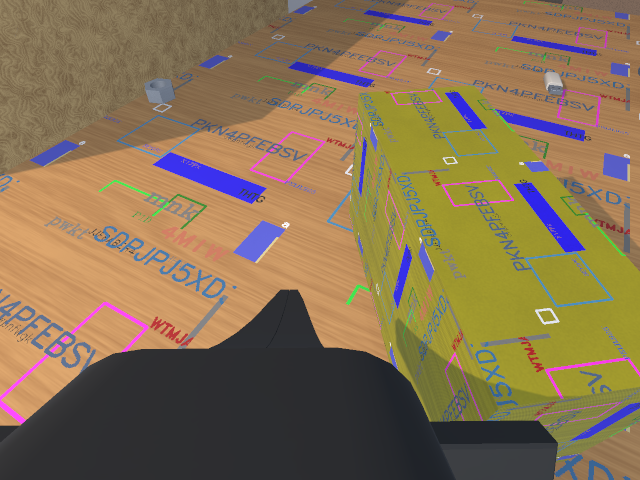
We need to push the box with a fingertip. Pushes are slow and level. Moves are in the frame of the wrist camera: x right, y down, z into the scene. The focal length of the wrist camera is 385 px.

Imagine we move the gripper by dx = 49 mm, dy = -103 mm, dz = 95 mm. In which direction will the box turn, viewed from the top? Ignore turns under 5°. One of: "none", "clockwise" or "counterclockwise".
clockwise

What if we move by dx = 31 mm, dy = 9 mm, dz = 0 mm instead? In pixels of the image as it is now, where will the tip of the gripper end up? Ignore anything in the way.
(372, 327)

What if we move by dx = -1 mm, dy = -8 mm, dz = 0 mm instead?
(287, 281)

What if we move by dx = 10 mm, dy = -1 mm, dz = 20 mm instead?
(316, 292)
